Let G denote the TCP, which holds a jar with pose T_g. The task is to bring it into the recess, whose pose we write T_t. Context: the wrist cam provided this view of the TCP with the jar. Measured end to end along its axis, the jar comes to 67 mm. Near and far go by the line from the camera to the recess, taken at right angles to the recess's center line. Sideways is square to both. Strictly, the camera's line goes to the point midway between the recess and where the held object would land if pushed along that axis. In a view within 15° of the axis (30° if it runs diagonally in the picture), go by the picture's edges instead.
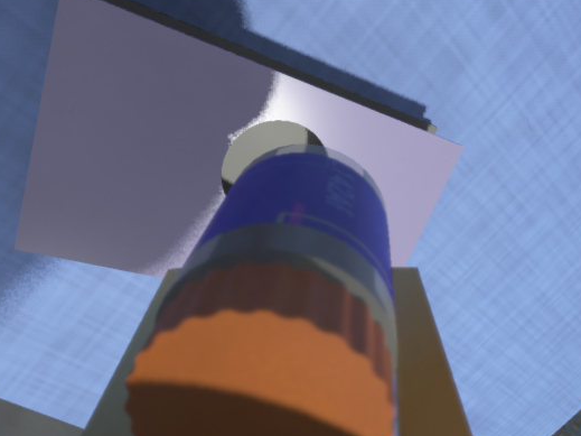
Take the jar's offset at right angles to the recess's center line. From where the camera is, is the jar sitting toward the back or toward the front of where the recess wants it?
front
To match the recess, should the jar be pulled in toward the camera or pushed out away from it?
Pushed out
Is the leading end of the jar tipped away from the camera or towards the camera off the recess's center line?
away
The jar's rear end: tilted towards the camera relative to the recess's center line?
yes
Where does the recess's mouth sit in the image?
(277, 176)
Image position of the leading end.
(307, 220)
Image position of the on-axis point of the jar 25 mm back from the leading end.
(295, 271)
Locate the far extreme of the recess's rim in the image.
(303, 218)
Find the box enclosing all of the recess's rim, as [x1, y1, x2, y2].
[221, 120, 330, 226]
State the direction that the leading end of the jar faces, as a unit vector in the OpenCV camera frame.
[0.04, -0.51, 0.86]
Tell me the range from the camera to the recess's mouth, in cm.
20.4 cm
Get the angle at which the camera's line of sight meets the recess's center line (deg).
22
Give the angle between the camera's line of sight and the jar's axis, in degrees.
25
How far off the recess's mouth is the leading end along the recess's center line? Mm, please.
72 mm
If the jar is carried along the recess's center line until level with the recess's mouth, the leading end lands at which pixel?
(256, 138)
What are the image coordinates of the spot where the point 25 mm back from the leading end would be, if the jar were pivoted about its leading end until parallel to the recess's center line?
(338, 269)
